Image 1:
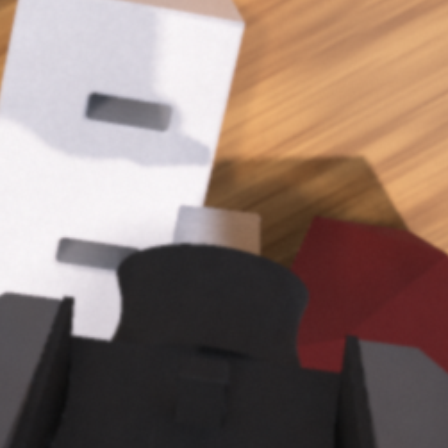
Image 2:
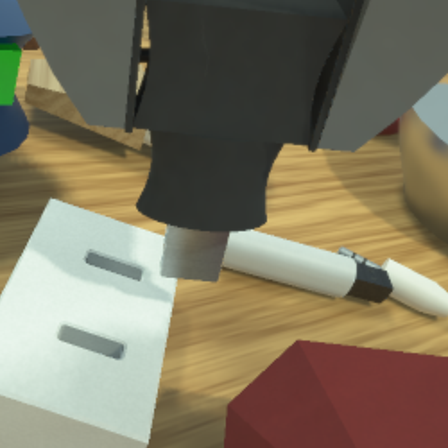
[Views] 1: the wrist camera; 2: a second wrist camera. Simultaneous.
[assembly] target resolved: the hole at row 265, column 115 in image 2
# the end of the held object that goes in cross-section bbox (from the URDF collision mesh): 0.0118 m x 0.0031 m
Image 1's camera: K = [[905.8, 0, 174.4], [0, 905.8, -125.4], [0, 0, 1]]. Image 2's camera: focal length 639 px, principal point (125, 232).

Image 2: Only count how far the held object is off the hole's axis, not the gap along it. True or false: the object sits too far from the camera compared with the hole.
False
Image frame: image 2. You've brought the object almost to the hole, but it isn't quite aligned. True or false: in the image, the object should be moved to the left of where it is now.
True
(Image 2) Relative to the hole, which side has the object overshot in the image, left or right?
Right
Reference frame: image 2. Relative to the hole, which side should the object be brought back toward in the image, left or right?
Left
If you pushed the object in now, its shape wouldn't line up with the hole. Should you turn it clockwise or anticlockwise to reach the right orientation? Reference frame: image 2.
Turn it clockwise.
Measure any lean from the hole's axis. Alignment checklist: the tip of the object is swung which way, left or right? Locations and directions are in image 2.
right
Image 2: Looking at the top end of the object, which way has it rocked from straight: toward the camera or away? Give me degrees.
Toward the camera, 4°
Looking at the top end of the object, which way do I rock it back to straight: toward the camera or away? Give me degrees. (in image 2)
Away from the camera, 4°
